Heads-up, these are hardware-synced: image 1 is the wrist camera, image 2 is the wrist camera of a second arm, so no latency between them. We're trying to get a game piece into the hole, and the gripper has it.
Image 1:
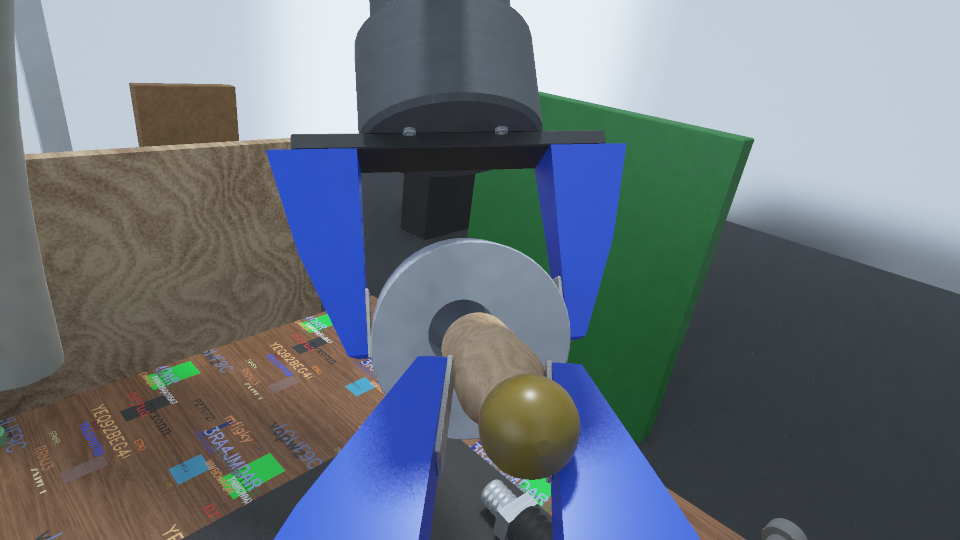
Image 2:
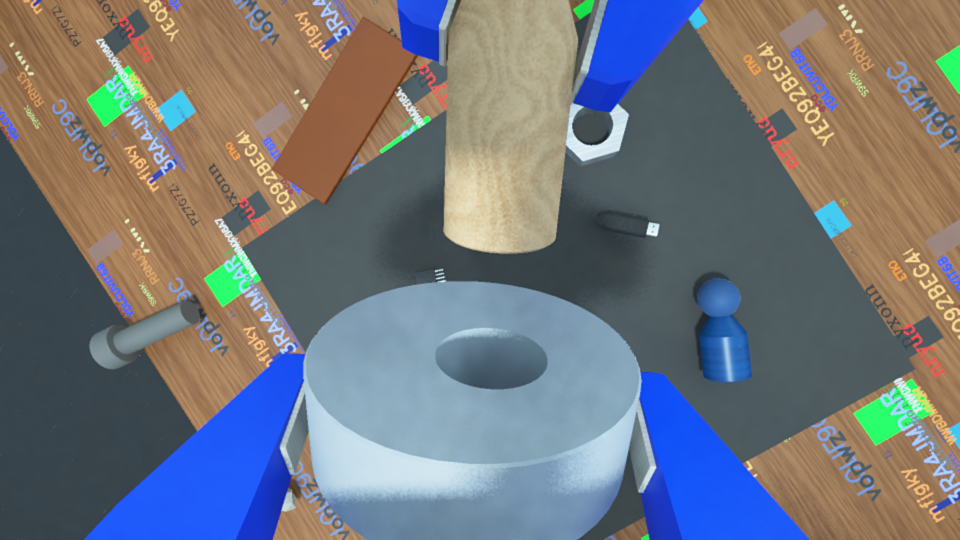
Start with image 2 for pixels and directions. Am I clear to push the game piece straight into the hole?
Not yet. Move the game piece 2.4 mm to the far side. Then guide it straight in.

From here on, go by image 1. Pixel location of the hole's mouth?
(463, 333)

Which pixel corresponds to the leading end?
(476, 347)

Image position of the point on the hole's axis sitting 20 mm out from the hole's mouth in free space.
(472, 348)

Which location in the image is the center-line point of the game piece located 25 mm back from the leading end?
(494, 374)

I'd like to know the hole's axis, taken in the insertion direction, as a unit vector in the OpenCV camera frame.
[-0.18, -0.11, 0.98]

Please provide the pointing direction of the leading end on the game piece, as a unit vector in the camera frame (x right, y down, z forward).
[-0.18, -0.11, 0.98]

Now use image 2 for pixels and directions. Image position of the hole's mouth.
(491, 355)

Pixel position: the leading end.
(499, 234)

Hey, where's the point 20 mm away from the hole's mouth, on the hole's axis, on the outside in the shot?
(497, 266)

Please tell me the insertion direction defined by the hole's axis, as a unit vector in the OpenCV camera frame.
[-0.05, 0.92, 0.38]

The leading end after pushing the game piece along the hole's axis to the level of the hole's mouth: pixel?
(490, 361)

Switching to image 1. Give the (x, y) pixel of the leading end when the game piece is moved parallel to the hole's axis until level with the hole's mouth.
(463, 326)

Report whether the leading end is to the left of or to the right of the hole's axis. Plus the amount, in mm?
0.1 mm right

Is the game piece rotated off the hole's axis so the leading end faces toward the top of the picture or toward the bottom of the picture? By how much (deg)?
0 degrees
